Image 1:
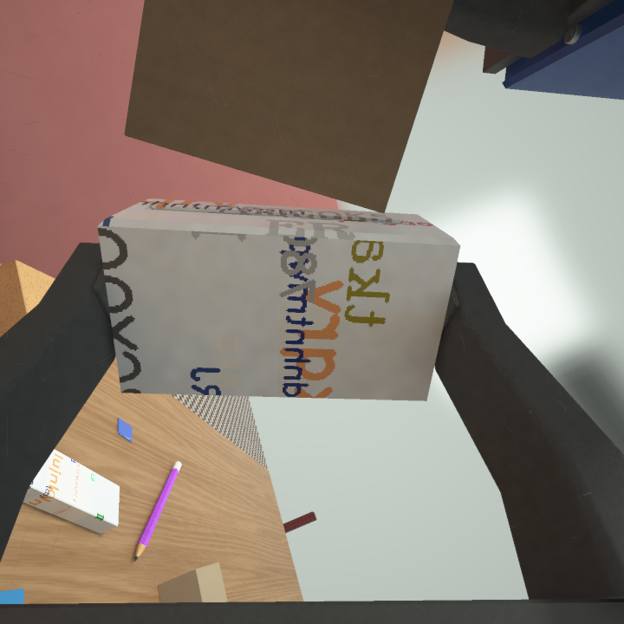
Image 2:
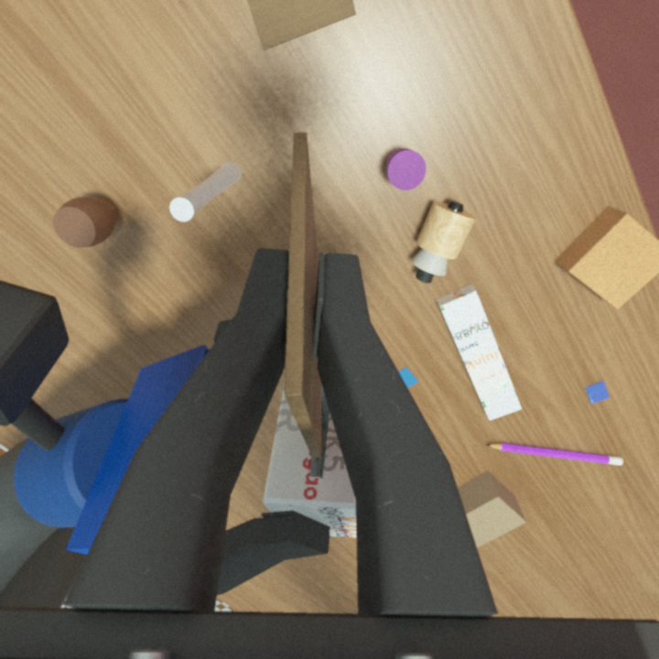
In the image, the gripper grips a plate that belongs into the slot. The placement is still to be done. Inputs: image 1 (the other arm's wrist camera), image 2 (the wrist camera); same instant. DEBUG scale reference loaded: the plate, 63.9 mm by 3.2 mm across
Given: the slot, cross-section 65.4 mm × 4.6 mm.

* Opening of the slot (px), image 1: (279, 214)
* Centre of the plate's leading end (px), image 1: (263, 177)
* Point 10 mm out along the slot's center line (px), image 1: (280, 174)
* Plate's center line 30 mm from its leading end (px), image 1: (296, 42)
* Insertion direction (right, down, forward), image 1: [-0.07, 0.91, 0.40]
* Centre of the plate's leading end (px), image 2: (316, 368)
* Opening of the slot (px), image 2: (325, 390)
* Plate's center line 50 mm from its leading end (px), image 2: (307, 307)
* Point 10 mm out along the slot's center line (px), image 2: (321, 377)
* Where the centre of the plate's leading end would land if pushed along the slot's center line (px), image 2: (320, 381)
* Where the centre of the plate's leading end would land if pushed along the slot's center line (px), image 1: (262, 215)
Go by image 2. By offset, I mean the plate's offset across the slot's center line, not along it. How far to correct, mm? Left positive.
-0.9 mm
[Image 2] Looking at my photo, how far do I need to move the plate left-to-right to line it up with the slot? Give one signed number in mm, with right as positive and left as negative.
+0.9 mm
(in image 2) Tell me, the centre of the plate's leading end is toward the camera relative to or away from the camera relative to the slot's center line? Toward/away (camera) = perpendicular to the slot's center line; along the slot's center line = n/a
Away
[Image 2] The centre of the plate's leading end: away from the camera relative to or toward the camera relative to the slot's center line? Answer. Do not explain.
Away
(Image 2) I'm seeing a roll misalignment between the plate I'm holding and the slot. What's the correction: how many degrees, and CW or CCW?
5° CW
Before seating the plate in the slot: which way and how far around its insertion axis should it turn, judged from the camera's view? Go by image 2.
clockwise 5°
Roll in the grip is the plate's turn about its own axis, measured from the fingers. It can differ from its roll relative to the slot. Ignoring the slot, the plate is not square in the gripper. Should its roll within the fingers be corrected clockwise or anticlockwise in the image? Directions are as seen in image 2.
Clockwise
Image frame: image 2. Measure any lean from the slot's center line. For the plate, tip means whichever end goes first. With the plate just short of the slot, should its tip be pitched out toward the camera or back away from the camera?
Out toward the camera
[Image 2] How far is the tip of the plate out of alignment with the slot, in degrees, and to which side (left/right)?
2 degrees, left
